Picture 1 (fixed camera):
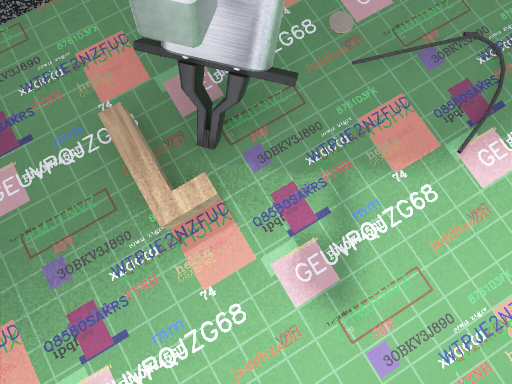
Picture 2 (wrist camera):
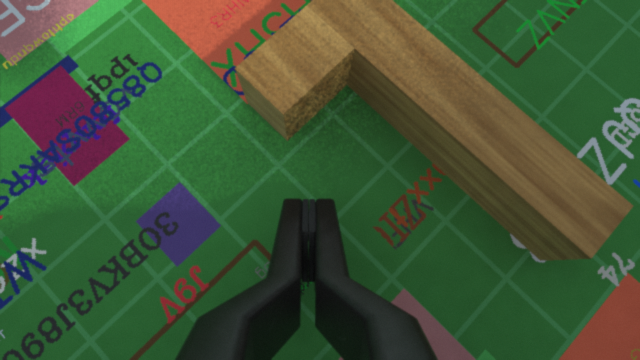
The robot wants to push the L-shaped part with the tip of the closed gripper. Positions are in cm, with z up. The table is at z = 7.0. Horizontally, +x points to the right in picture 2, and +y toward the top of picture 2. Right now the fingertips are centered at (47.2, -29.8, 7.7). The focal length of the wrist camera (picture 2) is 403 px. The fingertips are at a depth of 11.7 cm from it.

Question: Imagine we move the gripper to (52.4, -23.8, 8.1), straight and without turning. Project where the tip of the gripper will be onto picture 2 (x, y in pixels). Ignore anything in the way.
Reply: (476, 31)

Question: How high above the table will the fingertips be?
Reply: 1.1 cm

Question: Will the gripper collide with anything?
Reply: Yes
